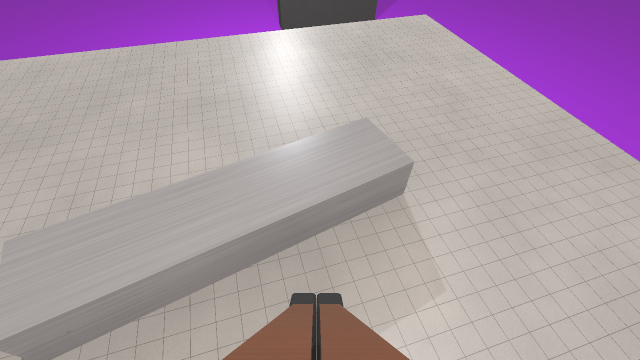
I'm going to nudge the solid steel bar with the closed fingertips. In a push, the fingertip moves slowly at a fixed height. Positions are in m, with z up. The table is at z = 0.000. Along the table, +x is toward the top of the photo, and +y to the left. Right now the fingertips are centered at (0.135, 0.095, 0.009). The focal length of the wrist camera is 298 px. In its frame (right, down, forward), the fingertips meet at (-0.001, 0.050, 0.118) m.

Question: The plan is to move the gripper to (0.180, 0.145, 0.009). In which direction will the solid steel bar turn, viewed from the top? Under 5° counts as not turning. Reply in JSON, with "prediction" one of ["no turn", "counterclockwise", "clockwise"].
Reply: {"prediction": "clockwise"}

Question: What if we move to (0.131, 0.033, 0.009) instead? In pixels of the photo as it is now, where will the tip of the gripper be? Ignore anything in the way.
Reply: (474, 318)
